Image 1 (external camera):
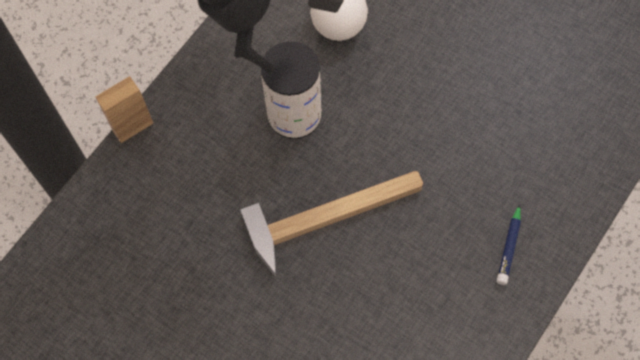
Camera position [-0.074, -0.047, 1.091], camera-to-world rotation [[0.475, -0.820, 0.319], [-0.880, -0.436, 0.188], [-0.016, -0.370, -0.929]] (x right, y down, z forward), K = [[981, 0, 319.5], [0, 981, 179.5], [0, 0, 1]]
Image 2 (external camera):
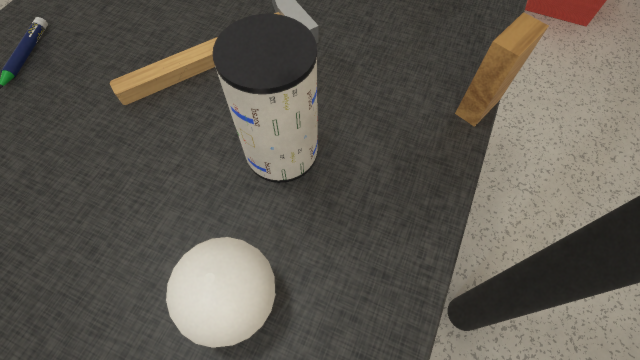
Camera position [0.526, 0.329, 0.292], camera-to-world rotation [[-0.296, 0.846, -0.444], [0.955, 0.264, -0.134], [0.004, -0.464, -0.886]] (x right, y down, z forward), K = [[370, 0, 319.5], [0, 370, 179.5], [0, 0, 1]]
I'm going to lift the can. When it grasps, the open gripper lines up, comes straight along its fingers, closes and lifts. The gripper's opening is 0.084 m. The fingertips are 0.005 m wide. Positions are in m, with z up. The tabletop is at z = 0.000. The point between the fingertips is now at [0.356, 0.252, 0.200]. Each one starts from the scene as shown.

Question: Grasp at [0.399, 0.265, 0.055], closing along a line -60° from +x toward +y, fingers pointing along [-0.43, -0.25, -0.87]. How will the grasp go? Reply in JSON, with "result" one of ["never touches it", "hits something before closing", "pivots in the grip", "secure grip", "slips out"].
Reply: {"result": "never touches it"}

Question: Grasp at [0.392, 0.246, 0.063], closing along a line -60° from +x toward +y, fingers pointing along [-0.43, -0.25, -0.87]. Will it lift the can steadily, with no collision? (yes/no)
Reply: no
